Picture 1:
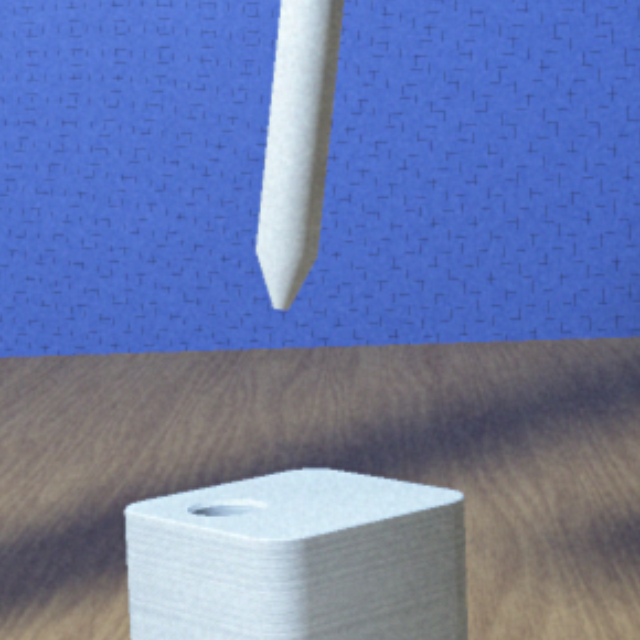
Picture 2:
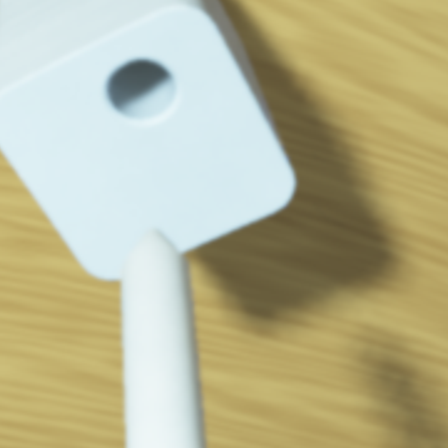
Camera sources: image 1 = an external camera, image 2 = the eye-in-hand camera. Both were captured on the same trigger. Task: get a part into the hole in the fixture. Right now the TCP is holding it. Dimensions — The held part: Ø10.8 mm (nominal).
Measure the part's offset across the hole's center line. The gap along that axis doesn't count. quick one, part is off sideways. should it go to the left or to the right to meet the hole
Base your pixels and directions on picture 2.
to the right
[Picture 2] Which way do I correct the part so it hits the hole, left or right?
right
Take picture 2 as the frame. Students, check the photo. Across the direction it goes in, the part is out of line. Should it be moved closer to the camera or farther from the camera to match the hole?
Closer
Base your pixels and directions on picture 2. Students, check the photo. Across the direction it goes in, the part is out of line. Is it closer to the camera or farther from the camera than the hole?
Farther
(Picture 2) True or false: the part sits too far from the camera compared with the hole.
True
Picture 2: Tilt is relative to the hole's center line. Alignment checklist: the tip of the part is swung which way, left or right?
right
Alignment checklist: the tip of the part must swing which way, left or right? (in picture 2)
left
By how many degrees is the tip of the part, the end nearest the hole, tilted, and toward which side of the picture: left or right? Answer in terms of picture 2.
3° to the right
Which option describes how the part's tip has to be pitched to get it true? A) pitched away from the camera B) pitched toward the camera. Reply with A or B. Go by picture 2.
A
